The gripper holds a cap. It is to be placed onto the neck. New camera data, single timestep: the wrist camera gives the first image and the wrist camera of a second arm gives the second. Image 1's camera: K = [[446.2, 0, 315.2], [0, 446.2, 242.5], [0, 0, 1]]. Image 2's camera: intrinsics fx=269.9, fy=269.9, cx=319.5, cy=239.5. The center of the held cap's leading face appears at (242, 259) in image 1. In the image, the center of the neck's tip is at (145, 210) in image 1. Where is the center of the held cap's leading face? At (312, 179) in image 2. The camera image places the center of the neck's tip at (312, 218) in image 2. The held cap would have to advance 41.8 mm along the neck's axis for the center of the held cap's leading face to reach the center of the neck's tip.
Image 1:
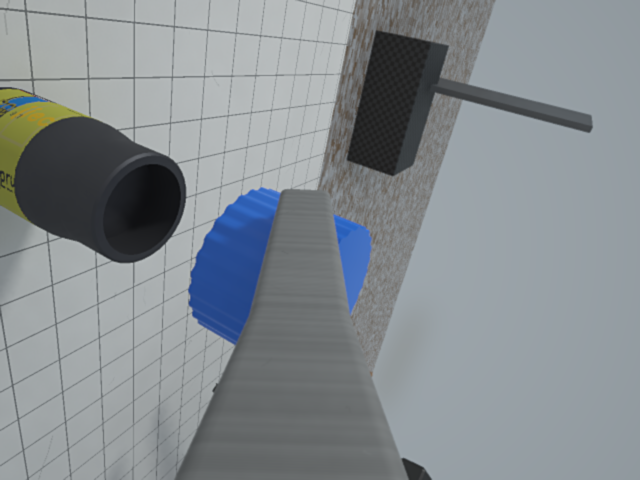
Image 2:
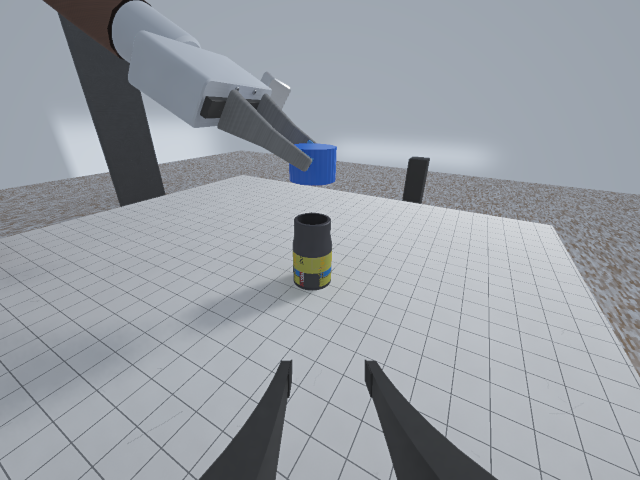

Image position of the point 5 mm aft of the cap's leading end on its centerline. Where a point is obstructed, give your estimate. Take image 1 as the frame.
(256, 265)
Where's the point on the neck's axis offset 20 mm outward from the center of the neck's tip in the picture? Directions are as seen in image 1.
(189, 232)
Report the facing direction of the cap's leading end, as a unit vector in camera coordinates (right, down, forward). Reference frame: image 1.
[-0.85, -0.37, 0.37]
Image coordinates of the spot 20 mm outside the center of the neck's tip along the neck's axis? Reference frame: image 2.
(312, 200)
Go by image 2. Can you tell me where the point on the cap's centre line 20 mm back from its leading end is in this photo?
(312, 159)
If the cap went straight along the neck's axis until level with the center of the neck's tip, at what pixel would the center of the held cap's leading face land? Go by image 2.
(312, 218)
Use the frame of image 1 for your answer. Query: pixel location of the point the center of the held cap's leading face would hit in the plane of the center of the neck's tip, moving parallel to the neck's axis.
(145, 211)
